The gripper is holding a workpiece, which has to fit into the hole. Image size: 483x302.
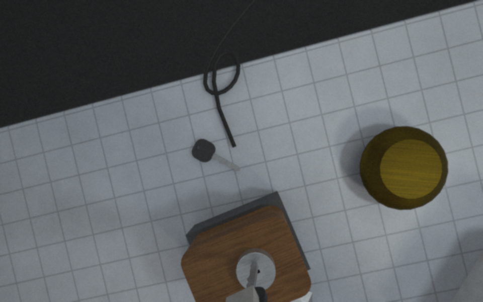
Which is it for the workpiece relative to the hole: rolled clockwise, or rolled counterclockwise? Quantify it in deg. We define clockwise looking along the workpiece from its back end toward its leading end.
Unclear from this view: probably between 23.0° clockwise and 5.0° counterclockwise. A closer look or another angle would help.

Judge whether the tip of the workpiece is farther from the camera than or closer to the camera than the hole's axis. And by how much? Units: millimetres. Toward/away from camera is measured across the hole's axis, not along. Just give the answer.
Closer, 7.2 mm

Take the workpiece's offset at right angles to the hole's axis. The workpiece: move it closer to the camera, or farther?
Farther

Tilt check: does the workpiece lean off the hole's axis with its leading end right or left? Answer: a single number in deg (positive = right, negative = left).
+4.4

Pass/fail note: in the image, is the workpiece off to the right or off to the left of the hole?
Off to the left
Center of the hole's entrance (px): (255, 272)
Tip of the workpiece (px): (254, 263)
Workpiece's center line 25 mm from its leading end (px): (250, 283)
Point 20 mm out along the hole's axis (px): (255, 288)
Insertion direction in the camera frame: [0.06, -0.01, 1.00]
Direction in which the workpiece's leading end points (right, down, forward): [0.14, -0.04, 0.99]
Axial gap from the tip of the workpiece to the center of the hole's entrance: 1.2 mm
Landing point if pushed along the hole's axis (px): (254, 262)
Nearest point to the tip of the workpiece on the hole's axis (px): (255, 273)
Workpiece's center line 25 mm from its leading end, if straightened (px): (253, 282)
